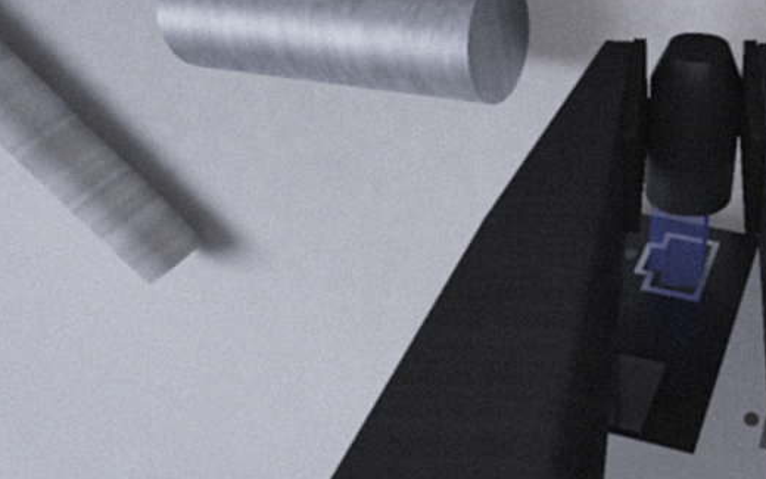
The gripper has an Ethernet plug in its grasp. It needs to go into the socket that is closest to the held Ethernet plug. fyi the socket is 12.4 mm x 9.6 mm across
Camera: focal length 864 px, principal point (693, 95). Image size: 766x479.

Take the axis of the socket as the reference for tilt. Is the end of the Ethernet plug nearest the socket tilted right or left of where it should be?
left
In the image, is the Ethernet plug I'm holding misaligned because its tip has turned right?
No
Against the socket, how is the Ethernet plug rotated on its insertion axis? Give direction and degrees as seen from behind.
Anticlockwise 14.6°
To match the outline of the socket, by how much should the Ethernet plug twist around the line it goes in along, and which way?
Clockwise, 14.6°.
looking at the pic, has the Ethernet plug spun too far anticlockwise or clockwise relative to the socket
anticlockwise
